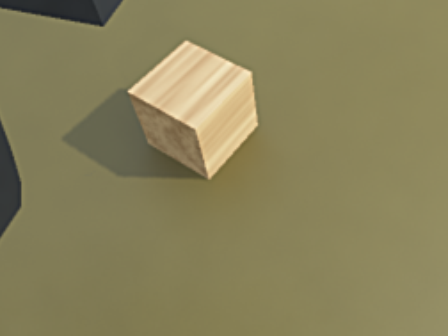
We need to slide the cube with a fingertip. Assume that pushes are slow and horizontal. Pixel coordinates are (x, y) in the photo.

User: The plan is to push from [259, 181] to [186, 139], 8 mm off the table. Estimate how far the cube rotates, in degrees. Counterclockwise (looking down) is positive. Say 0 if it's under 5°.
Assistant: -38
